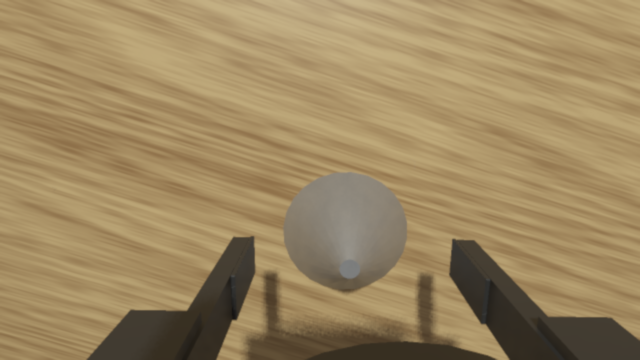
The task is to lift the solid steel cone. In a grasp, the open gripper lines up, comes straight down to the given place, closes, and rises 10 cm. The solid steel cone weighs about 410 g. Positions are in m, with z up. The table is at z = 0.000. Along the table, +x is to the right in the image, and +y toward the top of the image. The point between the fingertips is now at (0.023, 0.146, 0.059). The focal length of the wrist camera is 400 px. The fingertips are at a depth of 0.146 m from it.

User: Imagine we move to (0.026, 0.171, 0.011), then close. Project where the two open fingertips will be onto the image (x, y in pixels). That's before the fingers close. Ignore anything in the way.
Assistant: (277, 162) and (428, 164)

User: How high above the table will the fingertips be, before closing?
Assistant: 0.011 m

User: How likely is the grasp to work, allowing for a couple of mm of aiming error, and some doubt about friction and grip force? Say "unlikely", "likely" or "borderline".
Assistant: unlikely
